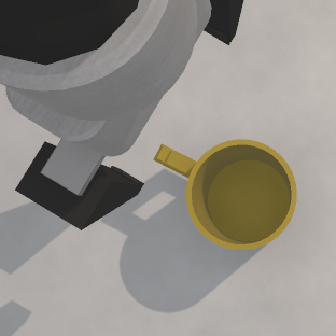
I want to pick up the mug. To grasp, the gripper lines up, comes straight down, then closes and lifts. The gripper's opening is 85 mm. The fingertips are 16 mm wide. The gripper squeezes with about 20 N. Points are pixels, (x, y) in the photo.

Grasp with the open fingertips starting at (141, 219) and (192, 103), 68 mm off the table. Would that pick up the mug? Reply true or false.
true
